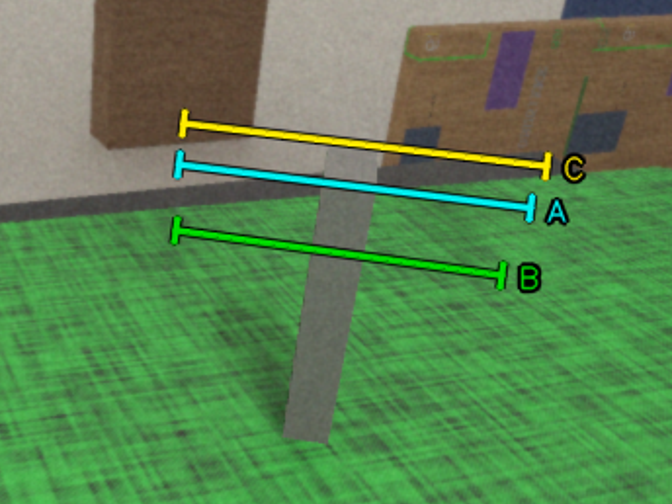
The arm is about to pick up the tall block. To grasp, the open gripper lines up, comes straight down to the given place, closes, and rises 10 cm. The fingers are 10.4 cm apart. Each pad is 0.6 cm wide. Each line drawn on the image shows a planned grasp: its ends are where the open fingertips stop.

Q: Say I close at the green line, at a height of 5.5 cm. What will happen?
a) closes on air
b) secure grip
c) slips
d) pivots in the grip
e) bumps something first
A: b
